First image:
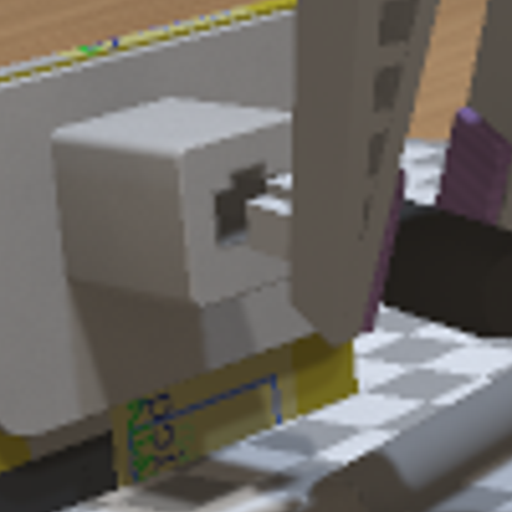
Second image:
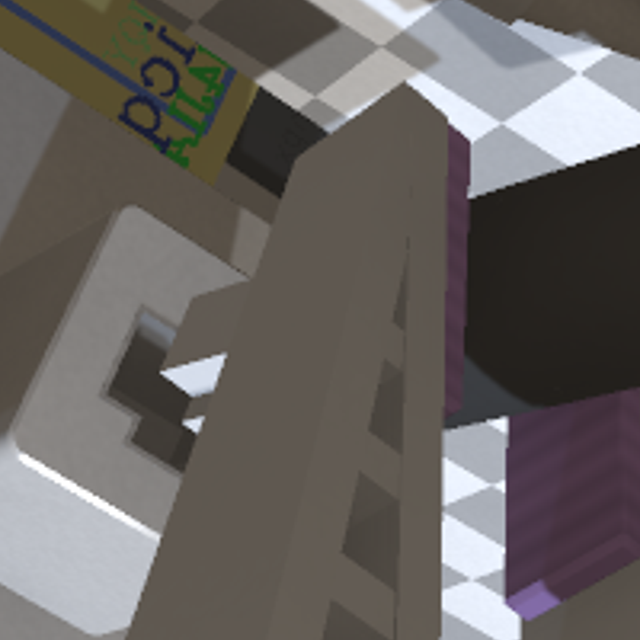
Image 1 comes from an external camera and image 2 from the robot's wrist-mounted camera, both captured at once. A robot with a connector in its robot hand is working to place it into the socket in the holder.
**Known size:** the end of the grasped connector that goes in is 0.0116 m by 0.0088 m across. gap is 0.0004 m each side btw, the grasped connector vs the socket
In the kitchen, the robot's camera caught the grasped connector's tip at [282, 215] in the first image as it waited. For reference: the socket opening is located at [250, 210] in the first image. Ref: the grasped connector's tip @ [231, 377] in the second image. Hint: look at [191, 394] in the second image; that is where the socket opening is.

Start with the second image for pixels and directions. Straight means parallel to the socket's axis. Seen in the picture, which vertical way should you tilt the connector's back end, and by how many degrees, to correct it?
Up, 5°
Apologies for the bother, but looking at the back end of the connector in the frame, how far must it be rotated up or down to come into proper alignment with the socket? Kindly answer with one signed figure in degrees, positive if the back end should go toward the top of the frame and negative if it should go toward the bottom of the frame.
+5°
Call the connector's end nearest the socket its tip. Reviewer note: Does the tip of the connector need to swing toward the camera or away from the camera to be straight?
The tip needs to swing 7° away from the camera.
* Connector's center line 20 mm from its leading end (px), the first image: [370, 243]
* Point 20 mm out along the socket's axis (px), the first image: [354, 226]
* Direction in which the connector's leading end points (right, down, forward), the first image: [-0.70, -0.13, 0.70]
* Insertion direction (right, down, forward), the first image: [-0.80, -0.06, 0.60]
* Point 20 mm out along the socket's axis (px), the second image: [325, 336]
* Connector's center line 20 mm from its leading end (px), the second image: [409, 329]
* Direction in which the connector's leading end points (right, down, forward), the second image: [-0.66, 0.23, 0.71]
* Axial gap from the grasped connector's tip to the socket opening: 6 mm
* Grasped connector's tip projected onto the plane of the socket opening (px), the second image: [191, 394]
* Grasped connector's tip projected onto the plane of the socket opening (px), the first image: [250, 210]
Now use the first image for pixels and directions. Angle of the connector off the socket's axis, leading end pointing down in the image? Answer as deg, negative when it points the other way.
-5
